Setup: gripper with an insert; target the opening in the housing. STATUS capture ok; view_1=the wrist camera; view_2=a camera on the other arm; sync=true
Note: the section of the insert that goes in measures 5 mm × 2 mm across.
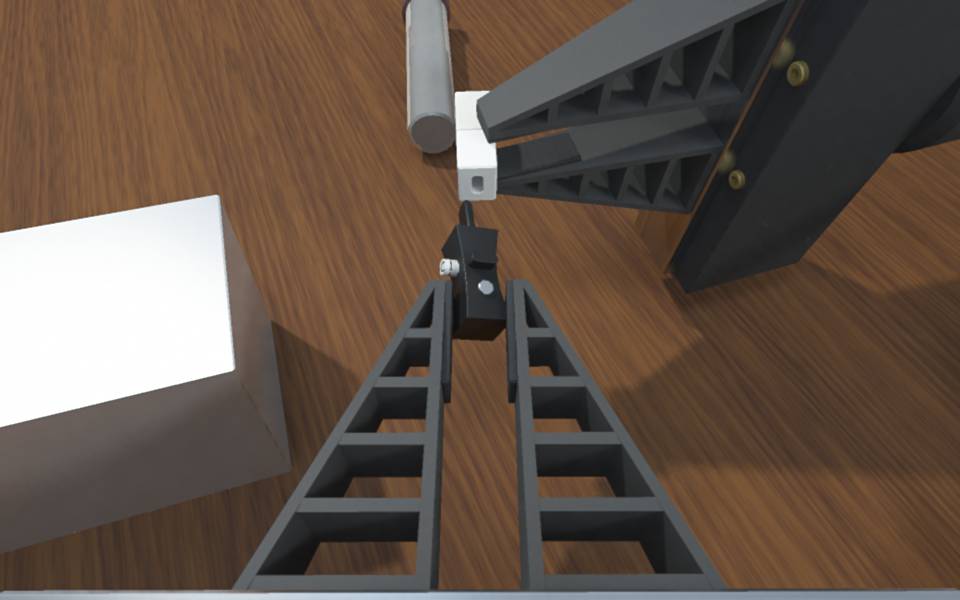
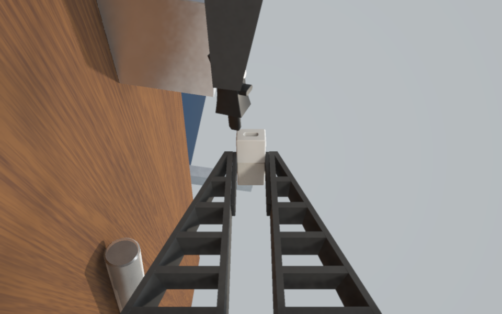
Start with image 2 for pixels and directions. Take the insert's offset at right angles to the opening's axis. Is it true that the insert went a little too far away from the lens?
Yes
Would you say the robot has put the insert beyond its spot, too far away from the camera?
Yes
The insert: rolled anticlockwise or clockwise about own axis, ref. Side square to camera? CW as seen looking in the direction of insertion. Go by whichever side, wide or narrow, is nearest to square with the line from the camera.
Clockwise
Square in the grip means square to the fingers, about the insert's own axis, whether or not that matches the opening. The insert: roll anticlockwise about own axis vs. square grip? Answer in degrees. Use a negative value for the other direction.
-21.7
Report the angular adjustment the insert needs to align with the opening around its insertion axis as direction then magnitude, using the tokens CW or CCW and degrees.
CCW 21.4
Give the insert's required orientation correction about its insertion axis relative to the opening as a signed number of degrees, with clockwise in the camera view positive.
-21.4°
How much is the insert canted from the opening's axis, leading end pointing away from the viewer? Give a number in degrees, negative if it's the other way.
4.0
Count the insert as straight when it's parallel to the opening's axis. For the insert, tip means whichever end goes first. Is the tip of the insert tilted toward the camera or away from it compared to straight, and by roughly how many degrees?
Away from the camera, 4.0°
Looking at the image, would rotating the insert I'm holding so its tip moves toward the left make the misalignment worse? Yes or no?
No
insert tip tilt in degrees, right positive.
2.4
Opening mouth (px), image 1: x=477, y=184
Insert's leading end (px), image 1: x=464, y=204
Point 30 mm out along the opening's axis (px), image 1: x=484, y=300
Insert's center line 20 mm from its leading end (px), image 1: x=474, y=278
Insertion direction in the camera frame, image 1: [-0.05, -0.87, 0.49]
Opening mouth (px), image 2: x=251, y=134
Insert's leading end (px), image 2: x=235, y=129
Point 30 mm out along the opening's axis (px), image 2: x=251, y=60
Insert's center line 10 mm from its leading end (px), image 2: x=233, y=108
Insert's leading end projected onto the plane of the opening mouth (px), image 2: x=235, y=130
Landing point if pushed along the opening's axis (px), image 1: x=464, y=203
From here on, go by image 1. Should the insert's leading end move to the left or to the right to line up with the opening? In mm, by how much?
Right, 3.2 mm
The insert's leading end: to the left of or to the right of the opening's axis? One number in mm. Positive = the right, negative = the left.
-3.2
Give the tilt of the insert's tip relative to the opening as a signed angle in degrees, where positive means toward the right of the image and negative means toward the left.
-4.0°
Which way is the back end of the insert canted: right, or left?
It's canted right.
